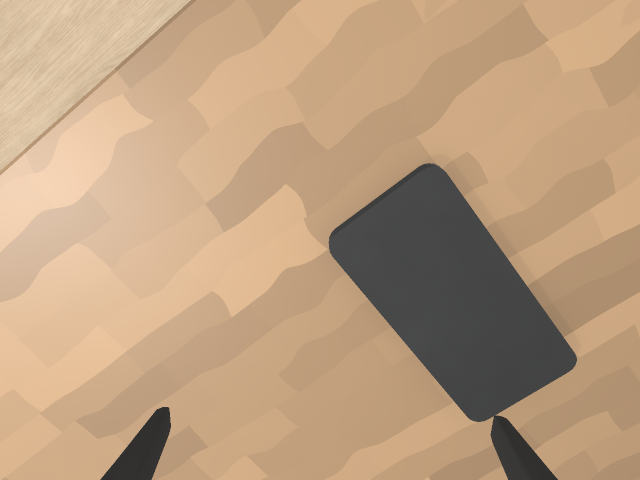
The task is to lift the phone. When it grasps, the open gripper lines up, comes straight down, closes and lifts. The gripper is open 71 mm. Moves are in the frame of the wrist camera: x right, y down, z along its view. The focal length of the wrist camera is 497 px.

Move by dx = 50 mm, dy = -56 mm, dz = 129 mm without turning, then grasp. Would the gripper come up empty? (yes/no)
yes
